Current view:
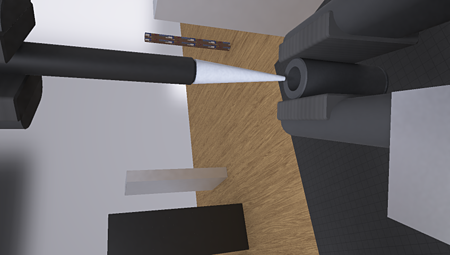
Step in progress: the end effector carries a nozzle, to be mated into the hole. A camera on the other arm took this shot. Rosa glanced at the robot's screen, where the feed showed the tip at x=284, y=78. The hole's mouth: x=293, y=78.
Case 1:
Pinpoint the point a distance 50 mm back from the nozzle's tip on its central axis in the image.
x=130, y=66

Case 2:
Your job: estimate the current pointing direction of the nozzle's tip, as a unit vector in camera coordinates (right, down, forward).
[0.94, 0.01, 0.33]

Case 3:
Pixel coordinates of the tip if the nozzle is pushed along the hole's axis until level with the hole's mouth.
x=288, y=78

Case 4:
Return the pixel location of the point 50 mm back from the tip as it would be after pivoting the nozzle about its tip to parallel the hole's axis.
x=130, y=66

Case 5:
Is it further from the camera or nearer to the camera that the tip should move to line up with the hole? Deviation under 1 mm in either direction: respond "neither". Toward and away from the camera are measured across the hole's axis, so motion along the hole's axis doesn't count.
Nearer

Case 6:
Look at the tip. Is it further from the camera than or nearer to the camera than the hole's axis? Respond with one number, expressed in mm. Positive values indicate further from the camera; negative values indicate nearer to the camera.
3.5
